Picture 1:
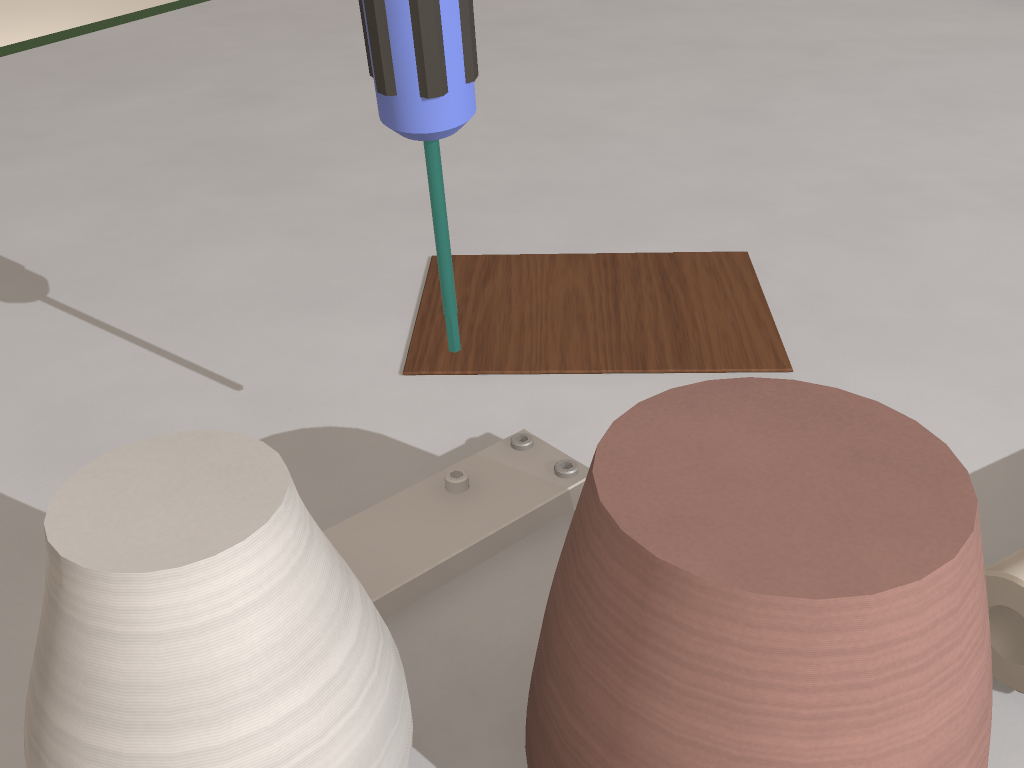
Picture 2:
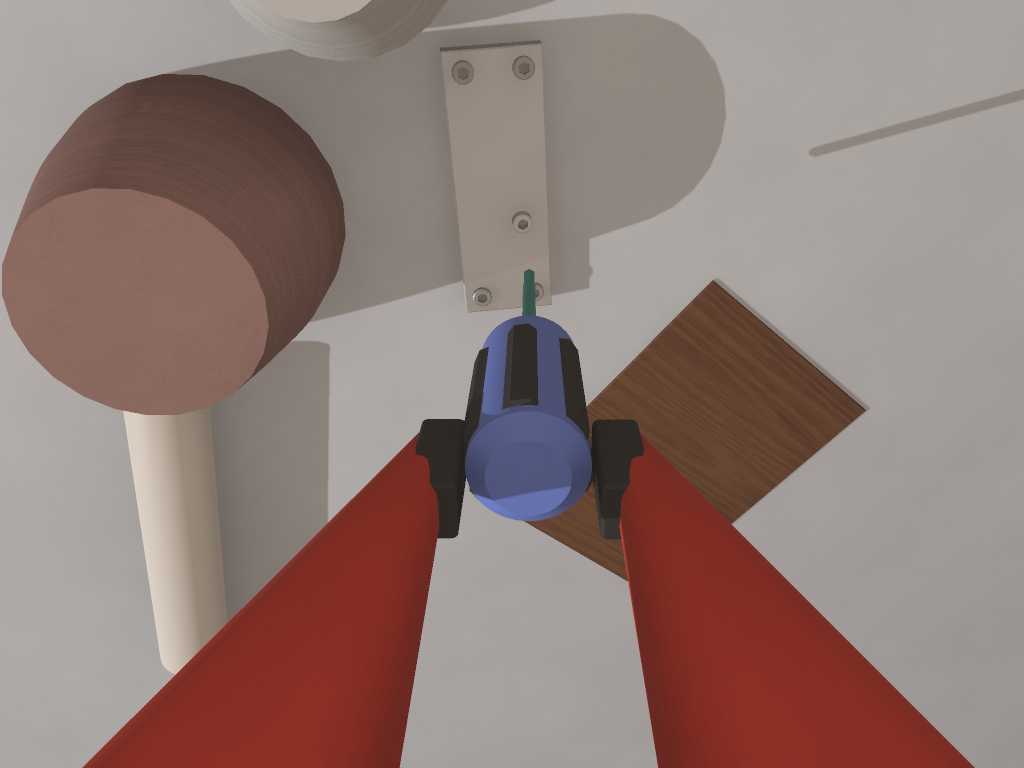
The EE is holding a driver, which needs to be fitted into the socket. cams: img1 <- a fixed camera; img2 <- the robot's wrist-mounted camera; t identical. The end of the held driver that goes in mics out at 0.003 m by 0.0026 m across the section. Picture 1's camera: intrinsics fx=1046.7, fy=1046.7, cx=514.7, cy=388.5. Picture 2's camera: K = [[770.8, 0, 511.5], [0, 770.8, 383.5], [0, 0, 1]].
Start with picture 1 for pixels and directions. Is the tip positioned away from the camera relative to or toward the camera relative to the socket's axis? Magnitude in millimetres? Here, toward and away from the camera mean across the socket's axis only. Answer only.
Toward, 1.3 mm
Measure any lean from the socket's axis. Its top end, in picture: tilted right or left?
left
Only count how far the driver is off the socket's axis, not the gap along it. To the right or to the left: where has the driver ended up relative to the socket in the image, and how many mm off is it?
To the right, 1.6 mm
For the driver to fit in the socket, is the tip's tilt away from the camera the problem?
Yes
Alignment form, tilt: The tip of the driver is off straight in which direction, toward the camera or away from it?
The tip is off straight by 9.0° away from the camera.
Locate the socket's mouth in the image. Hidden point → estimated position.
[456, 474]
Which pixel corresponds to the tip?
[454, 349]
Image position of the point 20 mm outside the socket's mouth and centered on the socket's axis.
[451, 403]
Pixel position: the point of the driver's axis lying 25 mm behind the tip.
[443, 253]
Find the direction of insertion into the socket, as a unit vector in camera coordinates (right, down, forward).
[0.03, 0.86, 0.52]
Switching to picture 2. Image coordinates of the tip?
[529, 274]
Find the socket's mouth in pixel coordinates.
[522, 224]
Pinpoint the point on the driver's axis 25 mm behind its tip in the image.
[529, 306]
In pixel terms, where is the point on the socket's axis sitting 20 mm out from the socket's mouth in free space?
[530, 249]
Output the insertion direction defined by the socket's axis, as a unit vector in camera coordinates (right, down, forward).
[-0.09, -0.52, 0.85]
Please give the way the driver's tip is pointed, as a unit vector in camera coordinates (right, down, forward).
[0.02, -0.42, 0.91]
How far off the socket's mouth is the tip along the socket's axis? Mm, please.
35.0 mm
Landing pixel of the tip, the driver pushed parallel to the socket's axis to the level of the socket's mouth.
[516, 226]
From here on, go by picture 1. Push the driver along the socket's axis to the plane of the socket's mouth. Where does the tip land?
[463, 477]
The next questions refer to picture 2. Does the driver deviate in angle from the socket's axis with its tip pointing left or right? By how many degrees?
Right, 4.4°
